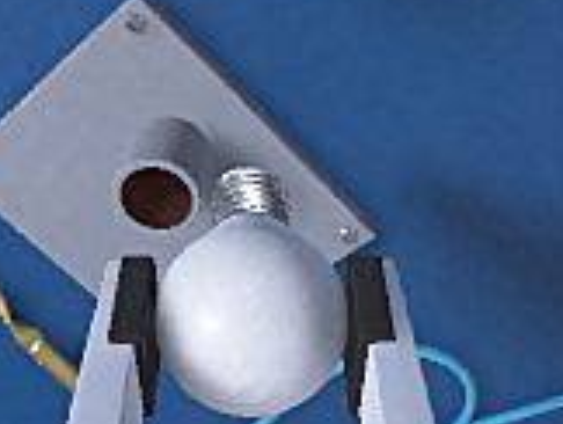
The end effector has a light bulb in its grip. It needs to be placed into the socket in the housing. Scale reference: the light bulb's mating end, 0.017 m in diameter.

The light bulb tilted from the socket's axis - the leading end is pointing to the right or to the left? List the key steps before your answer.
Leading end at (251, 195)
50 mm back along its center line: (251, 368)
If it were straight, that would be at (225, 354)
The difference has a component of 29.3 px to the right
At about 5.76 px/mm, that's 29.3 / 5.76 = 5.1 mm
Its back end leans asin(5.1 / 50) = 6° that way, so its leading end points to the left
So: Left
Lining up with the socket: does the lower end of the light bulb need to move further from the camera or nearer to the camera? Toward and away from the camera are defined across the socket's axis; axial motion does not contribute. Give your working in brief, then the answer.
Leading end at (251, 195), socket at (155, 199)
Gap along the axis ≈ 13.0 mm
Pushed straight in, it lands at (256, 164)
Its miss has a component of 57.9 px nearer to the camera
Scale that way ≈ 3.5 px/mm
Offset = 57.9 / 3.5 = 16.5 mm
So: Further
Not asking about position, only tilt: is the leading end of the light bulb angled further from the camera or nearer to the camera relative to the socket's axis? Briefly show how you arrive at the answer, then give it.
If it were straight, the light bulb would be seen about 34° from end-on
It's seen about 37° from end-on
Its back end leans 37 - 34 = 3° further from the camera, so its leading end points nearer to the camera
So: Nearer
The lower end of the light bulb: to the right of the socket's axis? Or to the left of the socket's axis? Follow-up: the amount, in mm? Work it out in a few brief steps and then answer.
Leading end at (251, 195), socket at (155, 199)
Gap along the axis ≈ 13.0 mm
Pushed straight in, it lands at (256, 164)
Its miss has a component of 88.8 px to the right
Scale that way ≈ 4.19 px/mm
Offset = 88.8 / 4.19 = 21.2 mm
So: Right, 21.2 mm
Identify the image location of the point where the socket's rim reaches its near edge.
(162, 168)
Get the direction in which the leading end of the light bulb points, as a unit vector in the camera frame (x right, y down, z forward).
[0.00, -0.58, 0.81]
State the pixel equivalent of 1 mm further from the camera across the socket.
3.3
